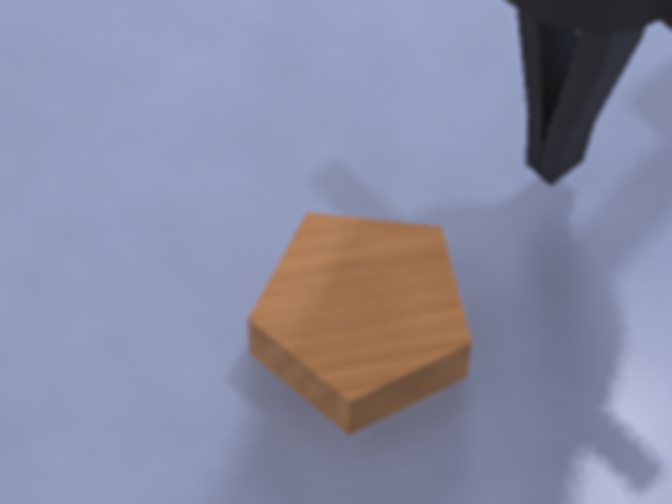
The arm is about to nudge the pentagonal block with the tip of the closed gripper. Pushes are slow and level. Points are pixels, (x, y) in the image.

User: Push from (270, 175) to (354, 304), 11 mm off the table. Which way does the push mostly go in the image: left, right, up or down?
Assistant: down

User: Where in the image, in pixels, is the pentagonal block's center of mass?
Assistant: (362, 316)

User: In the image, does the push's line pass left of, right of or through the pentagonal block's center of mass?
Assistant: Through it

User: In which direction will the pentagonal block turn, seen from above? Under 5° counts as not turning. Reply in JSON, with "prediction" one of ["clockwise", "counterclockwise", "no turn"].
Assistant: {"prediction": "no turn"}
